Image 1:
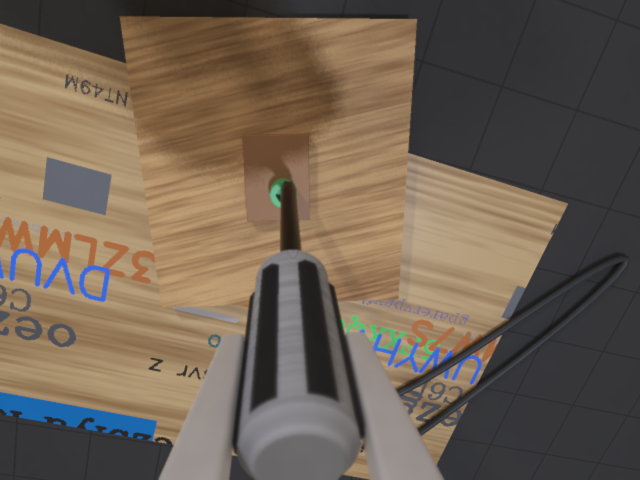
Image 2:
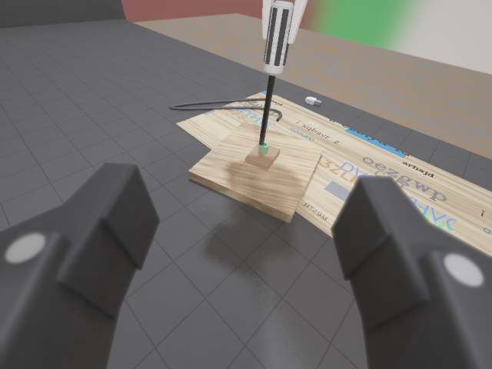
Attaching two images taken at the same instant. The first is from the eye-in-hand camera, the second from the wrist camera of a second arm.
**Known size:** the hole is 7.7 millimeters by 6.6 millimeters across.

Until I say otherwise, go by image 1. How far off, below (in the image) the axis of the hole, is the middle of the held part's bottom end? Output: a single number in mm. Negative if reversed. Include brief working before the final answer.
Tip at x=288, y=187, hole at x=283, y=195
Gap along the axis ≈ 2.1 mm
Pushed straight in, it lands at x=288, y=186
Its miss has a component of 9.1 px up in the image
Scale that way ≈ 2.06 px/mm
Offset = 9.1 / 2.06 = 4.4 mm
Answer: -4.4

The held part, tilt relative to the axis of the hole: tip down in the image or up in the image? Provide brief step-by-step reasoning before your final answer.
Tip at x=288, y=187
50 mm back along its center line: x=289, y=229
If it were straight, that would be at x=287, y=216
The difference has a component of 13.7 px down in the image
At about 2.67 px/mm, that's 13.7 / 2.67 = 5.1 mm
Its back end leans asin(5.1 / 50) = 6° that way, so its tip points up in the image
Answer: up

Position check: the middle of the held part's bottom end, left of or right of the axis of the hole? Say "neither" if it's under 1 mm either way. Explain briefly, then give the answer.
Tip at x=288, y=187, hole at x=283, y=195
Gap along the axis ≈ 2.1 mm
Pushed straight in, it lands at x=288, y=186
Its miss has a component of 4.9 px right
Scale that way ≈ 2.1 px/mm
Offset = 4.9 / 2.1 = 2.3 mm
Answer: right

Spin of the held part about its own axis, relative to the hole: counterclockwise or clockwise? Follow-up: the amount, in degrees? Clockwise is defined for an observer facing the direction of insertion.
clockwise, 2°
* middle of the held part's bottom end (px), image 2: x=261, y=144
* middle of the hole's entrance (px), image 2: x=264, y=144
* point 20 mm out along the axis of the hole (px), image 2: x=266, y=131
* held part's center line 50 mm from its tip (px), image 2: x=267, y=105
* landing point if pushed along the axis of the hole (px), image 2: x=261, y=145

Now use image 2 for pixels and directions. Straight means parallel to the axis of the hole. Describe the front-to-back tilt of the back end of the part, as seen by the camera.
Leaning away from the camera

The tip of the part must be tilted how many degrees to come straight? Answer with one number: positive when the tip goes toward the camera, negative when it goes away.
-6°
